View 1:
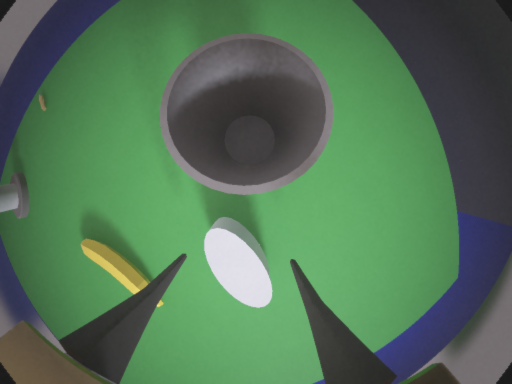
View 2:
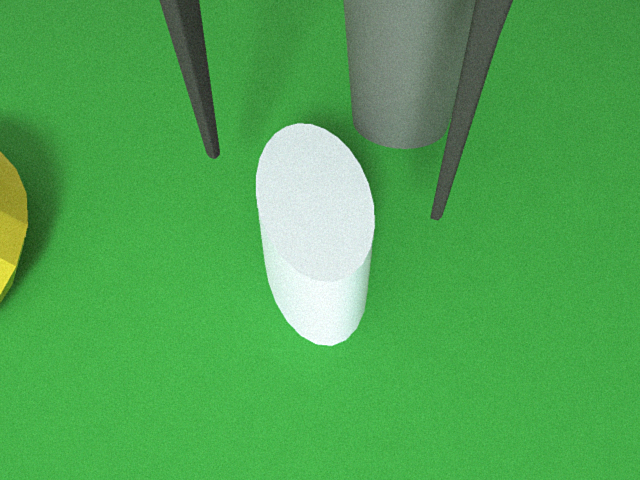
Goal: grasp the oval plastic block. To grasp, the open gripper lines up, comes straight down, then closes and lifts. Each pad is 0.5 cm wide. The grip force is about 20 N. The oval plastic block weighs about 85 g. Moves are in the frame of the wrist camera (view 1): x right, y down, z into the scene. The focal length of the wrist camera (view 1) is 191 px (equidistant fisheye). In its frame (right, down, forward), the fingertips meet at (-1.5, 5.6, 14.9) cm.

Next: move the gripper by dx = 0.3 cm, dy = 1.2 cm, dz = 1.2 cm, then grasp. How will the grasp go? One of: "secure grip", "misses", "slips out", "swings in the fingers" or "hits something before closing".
secure grip
